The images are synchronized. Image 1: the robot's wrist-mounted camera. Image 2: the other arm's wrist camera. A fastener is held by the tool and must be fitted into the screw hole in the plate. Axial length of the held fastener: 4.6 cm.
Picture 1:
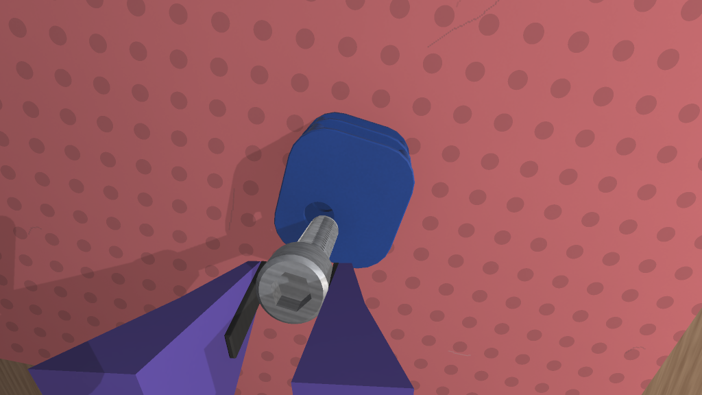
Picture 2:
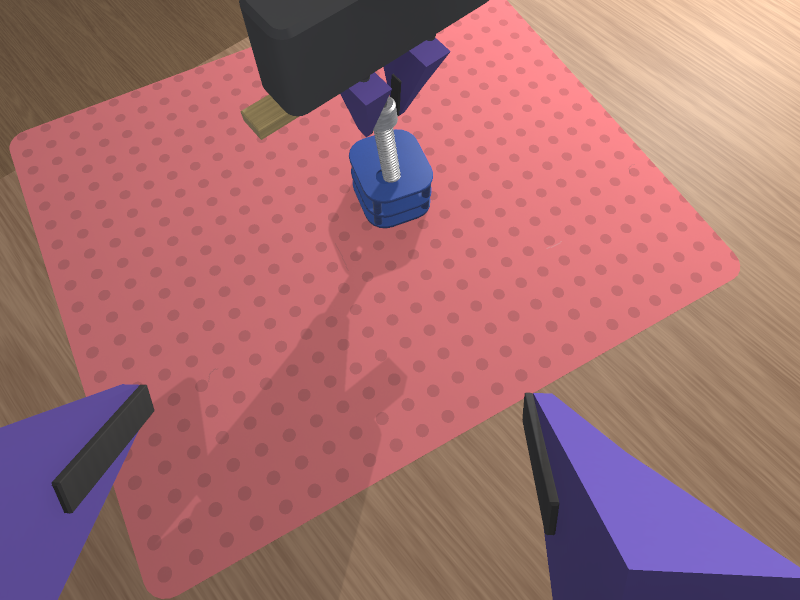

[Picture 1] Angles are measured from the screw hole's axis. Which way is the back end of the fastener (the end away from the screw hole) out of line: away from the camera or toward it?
Toward it

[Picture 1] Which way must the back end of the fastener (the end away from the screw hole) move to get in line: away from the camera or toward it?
Away from the camera

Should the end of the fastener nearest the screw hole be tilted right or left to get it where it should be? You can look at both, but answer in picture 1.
left

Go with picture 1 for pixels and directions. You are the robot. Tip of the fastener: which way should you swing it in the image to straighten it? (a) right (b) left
b

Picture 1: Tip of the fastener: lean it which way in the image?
Left

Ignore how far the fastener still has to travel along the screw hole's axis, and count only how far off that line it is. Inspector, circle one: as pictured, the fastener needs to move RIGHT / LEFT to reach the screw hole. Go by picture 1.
Left

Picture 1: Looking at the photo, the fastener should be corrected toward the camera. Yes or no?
Yes

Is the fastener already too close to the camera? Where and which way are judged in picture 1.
No
